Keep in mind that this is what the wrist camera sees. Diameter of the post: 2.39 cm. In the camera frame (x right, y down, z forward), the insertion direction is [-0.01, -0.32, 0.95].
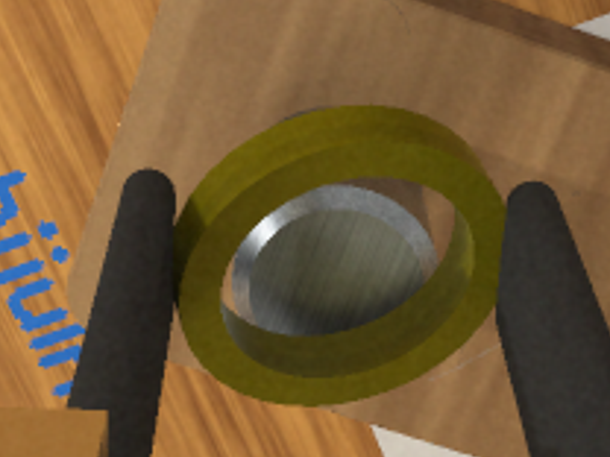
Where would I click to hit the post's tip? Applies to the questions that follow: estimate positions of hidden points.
(336, 290)
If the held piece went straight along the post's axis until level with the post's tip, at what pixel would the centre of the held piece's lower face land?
(331, 217)
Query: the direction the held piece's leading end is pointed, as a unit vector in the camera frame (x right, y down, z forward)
[-0.25, -0.56, 0.79]
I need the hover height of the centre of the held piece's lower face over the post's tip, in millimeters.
7
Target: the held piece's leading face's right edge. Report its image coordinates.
(491, 207)
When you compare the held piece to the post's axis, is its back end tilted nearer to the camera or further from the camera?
further
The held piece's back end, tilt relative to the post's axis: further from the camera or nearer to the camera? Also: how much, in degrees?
18° further
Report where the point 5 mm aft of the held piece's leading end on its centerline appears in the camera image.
(345, 271)
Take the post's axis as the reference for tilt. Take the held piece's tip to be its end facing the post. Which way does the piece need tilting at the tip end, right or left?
Right
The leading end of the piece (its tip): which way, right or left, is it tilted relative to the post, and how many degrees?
Left, 12°
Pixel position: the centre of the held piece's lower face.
(333, 241)
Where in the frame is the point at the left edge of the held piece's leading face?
(169, 276)
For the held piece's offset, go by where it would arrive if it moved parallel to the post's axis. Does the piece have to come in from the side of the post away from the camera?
No
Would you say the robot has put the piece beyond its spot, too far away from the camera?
No
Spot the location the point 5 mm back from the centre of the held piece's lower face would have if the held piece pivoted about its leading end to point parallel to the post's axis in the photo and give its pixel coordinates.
(334, 260)
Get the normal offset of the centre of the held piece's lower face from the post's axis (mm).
9
